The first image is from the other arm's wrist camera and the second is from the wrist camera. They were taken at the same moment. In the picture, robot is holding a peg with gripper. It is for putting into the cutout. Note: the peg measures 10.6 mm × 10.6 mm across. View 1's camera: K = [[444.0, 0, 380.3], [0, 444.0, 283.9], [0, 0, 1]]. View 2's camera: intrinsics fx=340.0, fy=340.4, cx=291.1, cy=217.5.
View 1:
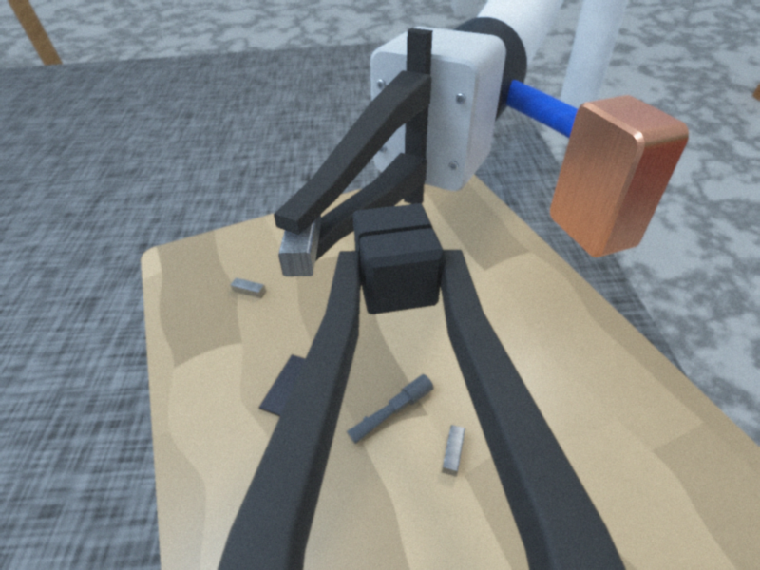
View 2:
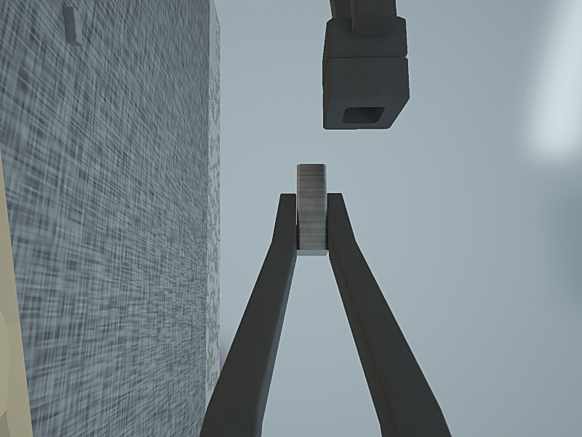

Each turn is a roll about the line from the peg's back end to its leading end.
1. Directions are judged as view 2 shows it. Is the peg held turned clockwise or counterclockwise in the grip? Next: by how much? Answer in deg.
0°
